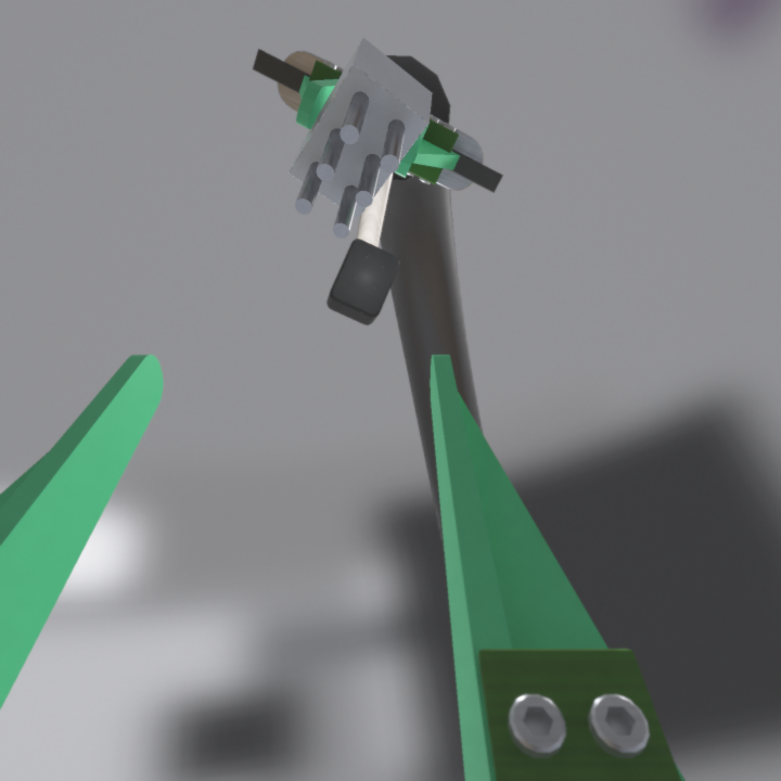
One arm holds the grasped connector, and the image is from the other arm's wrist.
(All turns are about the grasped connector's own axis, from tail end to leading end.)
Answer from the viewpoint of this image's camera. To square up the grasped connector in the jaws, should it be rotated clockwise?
no
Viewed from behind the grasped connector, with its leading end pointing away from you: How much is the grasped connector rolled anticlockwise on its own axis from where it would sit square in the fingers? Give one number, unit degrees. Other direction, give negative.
13
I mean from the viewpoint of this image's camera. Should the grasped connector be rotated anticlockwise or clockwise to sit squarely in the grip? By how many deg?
anticlockwise, 13°
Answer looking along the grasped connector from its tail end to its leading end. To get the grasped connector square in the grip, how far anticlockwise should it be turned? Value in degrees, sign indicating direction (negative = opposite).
-13
